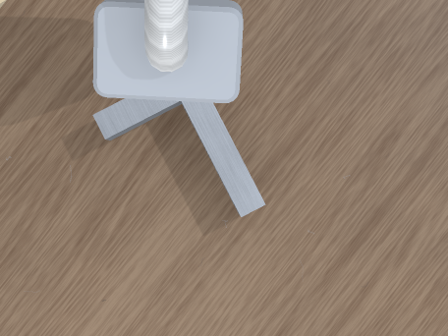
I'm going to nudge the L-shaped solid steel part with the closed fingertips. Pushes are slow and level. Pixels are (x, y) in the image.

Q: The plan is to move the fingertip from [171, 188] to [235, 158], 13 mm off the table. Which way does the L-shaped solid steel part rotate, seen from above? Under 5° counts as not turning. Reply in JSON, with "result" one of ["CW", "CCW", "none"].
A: {"result": "CCW"}

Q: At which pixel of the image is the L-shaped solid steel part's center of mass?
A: [189, 129]
